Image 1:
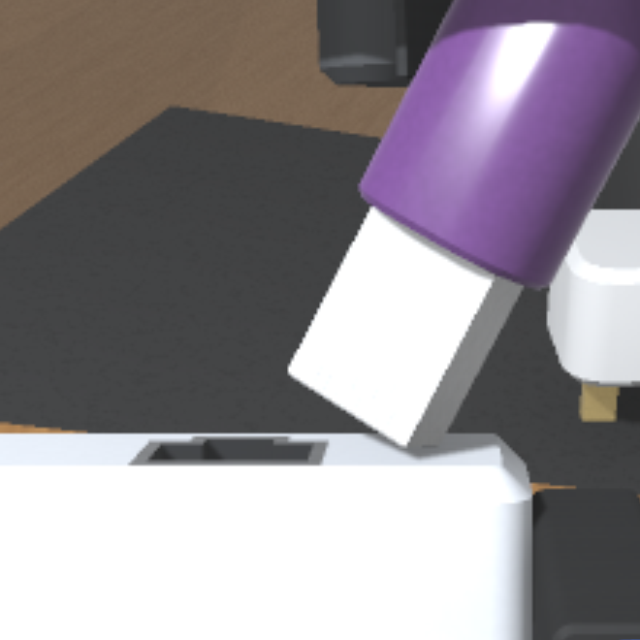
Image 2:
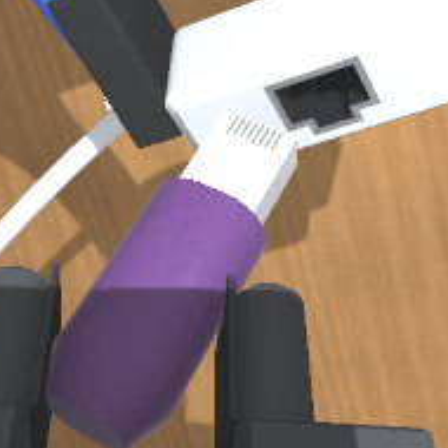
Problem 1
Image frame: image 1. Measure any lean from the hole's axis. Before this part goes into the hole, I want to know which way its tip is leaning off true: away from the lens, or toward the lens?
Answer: Away from the lens

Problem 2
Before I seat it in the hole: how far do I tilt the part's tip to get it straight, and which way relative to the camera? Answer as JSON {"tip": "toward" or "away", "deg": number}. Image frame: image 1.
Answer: {"tip": "toward", "deg": 4.7}

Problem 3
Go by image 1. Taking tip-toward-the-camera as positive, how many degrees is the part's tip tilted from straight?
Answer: -4.7 degrees

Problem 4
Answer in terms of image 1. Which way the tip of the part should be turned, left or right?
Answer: It should be turned to the right.

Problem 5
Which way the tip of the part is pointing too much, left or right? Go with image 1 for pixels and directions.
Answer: It points too much to the left.

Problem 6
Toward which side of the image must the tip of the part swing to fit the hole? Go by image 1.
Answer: Right

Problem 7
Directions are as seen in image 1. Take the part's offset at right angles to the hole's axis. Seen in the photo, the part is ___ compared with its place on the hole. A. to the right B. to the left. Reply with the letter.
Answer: A

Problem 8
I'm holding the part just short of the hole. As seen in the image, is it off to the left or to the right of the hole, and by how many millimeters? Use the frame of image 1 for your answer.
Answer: To the right, 10.1 mm

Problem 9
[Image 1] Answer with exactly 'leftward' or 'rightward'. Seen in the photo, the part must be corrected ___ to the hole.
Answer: leftward
